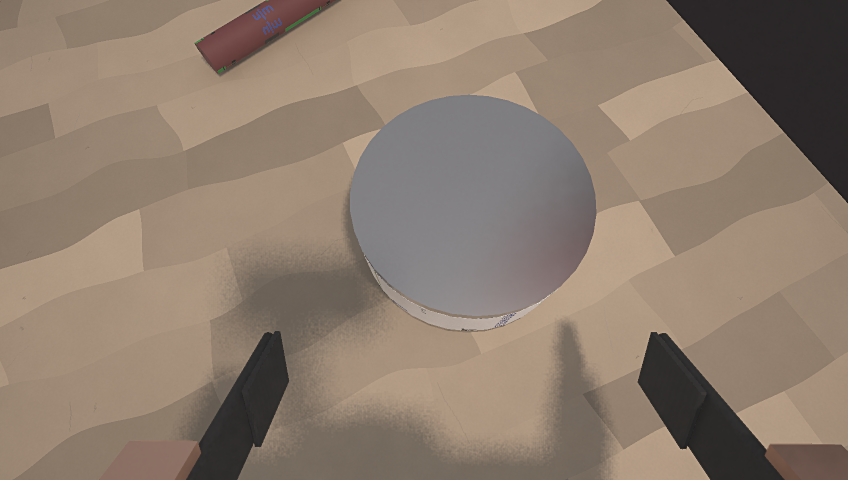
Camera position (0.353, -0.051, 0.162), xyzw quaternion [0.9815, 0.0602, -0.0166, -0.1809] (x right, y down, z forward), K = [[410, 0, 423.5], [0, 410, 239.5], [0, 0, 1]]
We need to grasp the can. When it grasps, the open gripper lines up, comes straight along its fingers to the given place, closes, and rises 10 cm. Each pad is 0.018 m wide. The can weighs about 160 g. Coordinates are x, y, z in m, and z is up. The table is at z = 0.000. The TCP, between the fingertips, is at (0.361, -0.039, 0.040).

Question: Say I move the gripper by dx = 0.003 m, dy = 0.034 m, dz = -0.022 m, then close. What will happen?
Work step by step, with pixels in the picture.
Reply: Open fingertips: (334, 267) and (615, 267)
Their height above the table: 0.018 m
Way in: clear.
The fingers overlap it by 0.027 m from their tips.
Width at the pads: 0.078 m
Once gripped, the pads press on it about 25° from head-on.
Weight: about 160 g
Center of mass: (467, 214)
The pads can hold that.
Answer: It's held firmly, and lifts cleanly.
